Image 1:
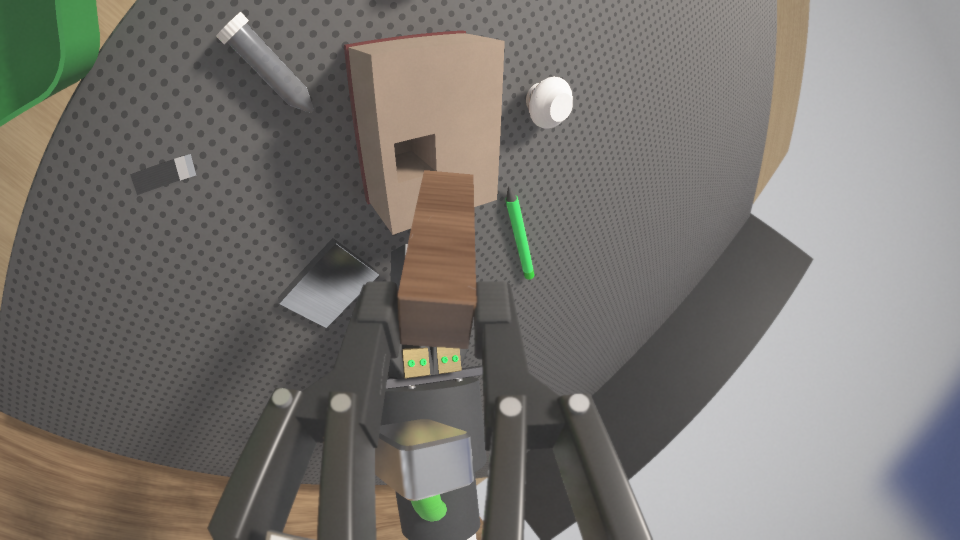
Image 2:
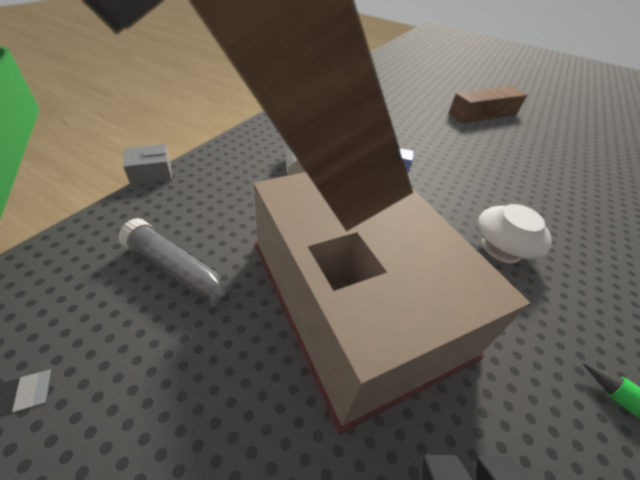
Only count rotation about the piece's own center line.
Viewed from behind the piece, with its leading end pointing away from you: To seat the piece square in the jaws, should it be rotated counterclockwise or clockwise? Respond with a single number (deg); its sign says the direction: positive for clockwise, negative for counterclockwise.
-6
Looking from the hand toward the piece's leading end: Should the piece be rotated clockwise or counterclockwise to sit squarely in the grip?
Counterclockwise
